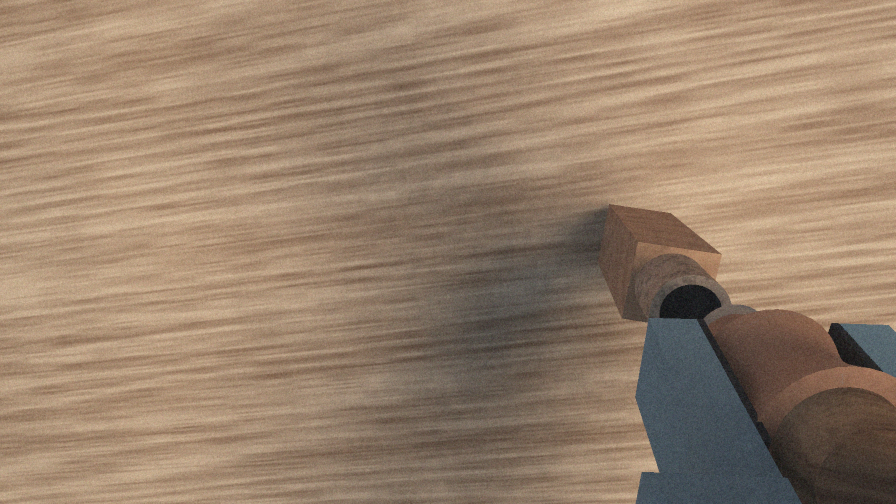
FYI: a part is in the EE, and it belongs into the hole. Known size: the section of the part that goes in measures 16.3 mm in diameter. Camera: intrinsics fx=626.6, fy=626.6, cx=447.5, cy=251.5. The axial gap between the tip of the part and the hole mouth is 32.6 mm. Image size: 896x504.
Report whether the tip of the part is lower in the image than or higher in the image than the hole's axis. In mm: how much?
5.8 mm higher
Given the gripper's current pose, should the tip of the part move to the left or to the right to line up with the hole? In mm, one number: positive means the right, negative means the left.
-0.2
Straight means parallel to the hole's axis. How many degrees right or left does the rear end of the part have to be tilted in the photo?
3.9° left.
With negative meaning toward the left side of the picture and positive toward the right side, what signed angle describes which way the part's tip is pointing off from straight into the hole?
-3.9°
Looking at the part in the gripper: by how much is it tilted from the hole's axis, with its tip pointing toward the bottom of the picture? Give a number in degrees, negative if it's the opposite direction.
-0.7
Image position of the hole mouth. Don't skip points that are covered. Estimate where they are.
(690,313)
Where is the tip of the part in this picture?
(730,337)
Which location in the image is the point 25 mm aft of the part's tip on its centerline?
(782,390)
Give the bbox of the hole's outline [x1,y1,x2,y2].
[659, 284, 721, 341]
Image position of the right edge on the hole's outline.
(721,314)
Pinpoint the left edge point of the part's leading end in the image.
(695,337)
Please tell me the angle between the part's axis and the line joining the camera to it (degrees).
30.3
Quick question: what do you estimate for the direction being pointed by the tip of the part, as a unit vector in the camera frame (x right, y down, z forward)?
[0.05, -0.25, 0.97]
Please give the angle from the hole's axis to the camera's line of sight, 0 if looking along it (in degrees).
23.6
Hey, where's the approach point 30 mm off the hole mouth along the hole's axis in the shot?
(723,357)
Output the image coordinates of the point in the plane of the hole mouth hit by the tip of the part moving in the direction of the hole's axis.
(693,293)
